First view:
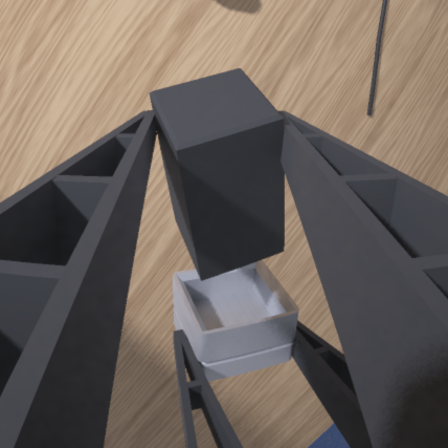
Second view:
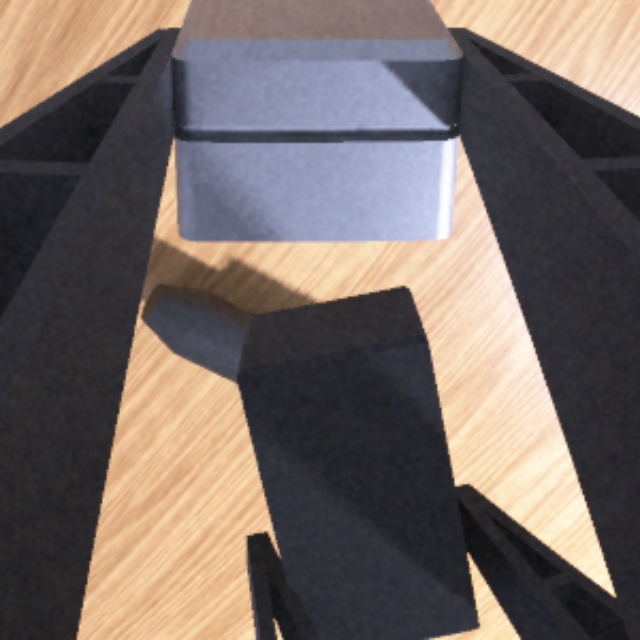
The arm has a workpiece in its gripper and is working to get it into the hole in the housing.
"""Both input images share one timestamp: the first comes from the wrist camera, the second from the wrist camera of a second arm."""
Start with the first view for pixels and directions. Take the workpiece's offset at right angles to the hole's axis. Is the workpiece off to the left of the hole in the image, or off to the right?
It's off to the left.
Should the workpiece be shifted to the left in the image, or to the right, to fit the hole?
It should be shifted to the right.
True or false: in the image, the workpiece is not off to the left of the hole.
False
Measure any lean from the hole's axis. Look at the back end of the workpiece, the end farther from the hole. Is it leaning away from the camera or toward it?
Toward it
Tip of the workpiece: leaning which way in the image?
Right
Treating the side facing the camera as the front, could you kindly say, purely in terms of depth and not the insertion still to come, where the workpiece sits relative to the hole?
In front of it
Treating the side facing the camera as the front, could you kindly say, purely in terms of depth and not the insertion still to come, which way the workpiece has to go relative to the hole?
Toward the back
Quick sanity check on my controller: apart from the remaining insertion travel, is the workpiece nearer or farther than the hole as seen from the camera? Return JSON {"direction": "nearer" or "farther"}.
{"direction": "nearer"}
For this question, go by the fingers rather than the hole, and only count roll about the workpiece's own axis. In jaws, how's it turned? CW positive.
-18°
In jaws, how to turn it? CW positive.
+18°
